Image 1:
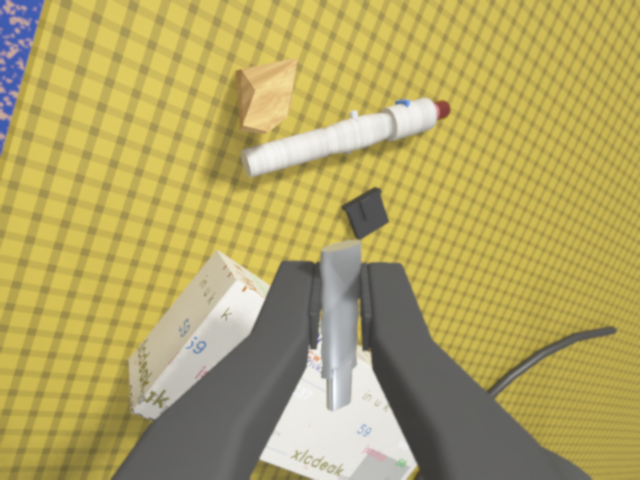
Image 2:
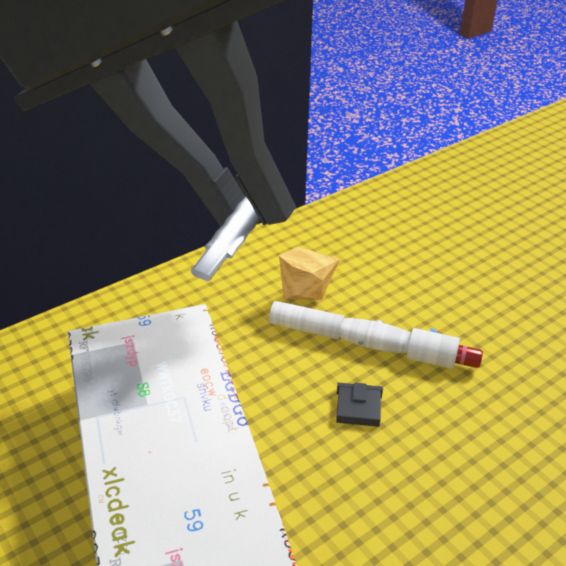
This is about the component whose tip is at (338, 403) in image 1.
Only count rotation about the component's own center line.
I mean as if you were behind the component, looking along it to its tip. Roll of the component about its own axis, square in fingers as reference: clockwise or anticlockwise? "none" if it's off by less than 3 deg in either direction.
Anticlockwise

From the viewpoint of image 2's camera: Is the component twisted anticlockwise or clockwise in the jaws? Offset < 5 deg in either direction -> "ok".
Clockwise

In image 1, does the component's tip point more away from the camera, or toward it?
Away
